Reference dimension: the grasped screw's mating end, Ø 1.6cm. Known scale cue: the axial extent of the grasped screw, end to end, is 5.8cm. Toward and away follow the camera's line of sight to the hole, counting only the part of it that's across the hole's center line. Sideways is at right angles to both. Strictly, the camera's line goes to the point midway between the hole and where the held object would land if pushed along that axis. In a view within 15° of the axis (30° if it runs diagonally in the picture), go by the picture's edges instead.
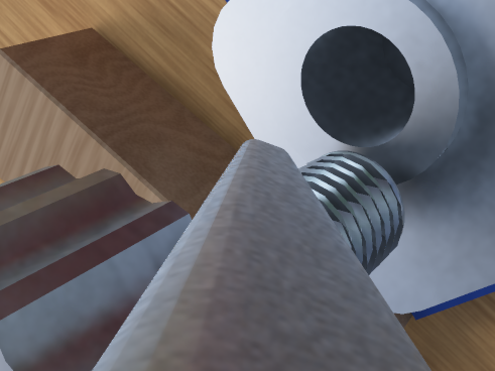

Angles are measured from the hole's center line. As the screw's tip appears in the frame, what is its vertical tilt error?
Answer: Tip tilted down
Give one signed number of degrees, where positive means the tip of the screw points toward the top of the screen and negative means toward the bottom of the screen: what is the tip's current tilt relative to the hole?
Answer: -3
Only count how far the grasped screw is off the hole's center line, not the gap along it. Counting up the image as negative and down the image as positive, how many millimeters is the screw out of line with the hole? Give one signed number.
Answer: +12.1 mm
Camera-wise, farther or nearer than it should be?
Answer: Farther
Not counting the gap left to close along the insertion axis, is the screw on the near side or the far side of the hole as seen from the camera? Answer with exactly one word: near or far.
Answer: far
